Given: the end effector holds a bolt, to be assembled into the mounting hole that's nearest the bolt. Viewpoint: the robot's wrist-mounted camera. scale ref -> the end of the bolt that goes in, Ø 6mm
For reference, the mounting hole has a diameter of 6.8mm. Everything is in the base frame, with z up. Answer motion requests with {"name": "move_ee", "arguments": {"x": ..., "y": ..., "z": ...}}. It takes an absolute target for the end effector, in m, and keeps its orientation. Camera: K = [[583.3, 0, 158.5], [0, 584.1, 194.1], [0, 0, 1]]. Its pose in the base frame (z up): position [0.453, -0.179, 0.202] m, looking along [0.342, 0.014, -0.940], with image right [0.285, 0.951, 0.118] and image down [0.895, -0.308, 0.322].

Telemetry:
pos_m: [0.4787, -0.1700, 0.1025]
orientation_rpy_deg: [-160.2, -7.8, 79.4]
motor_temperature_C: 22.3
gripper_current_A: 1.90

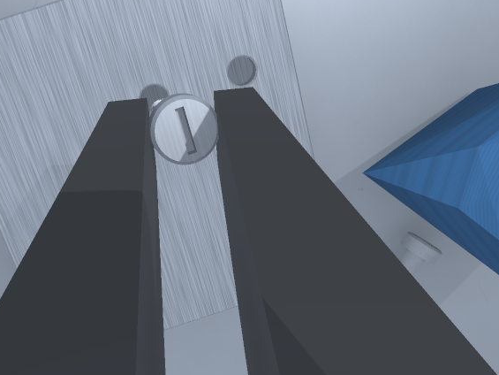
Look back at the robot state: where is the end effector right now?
[0.4787, -0.1700, 0.1025]
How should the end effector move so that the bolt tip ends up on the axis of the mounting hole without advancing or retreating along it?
{"name": "move_ee", "arguments": {"x": 0.4793, "y": -0.1700, "z": 0.1025}}
